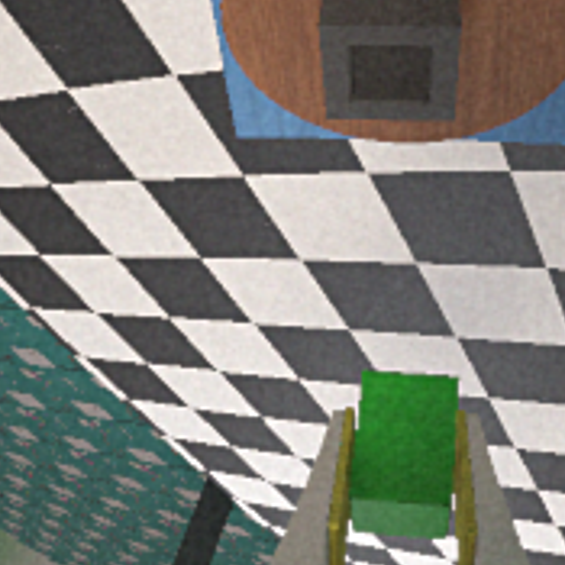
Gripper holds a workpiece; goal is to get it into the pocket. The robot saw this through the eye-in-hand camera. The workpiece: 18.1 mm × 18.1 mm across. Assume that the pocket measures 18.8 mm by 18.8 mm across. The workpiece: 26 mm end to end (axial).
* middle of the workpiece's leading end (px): [410, 394]
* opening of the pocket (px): [390, 75]
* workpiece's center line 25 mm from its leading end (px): [400, 514]
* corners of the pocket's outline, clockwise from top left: [349, 46], [430, 48], [428, 102], [352, 101]
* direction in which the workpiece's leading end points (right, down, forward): [0.09, -0.85, 0.52]
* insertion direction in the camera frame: [0.04, -0.88, 0.48]
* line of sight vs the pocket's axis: 45°
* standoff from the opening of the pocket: 81.9 mm
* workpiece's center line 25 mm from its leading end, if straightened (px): [407, 516]
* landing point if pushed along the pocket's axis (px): [416, 86]
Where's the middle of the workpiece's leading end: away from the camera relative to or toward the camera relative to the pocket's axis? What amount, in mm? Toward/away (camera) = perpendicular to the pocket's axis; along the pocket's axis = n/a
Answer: away, 3.5 mm
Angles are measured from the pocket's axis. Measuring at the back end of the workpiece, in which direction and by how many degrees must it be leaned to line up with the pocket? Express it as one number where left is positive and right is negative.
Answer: -3°
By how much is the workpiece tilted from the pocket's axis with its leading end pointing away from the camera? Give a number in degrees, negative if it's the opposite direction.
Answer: 3
